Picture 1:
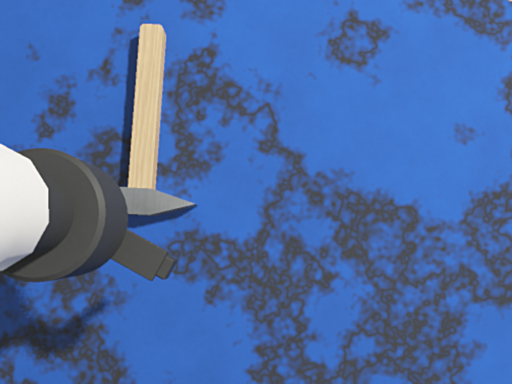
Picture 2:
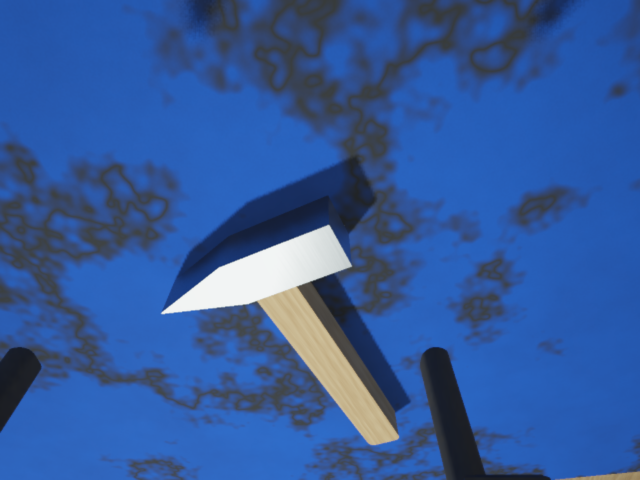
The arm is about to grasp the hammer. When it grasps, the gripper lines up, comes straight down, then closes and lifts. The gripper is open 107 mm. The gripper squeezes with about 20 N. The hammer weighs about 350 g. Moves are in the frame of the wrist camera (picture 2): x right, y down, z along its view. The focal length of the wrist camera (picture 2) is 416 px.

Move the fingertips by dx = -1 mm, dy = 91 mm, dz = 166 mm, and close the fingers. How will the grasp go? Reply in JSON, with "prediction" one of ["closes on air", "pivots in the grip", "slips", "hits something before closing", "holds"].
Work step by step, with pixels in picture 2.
Open fingertips: [203, 422] and [360, 422]
Their height above the table: 6 mm
Way in: a finger hits the hammer at [363, 435].
Answer: {"prediction": "hits something before closing"}

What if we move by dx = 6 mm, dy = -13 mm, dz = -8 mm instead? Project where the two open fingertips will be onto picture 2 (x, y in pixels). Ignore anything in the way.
[41, 318] and [448, 318]

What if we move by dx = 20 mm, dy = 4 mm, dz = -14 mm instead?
[83, 392] and [516, 392]

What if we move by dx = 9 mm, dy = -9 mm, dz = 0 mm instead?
[72, 324] and [452, 324]

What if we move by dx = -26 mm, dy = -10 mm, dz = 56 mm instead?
[69, 295] and [325, 295]
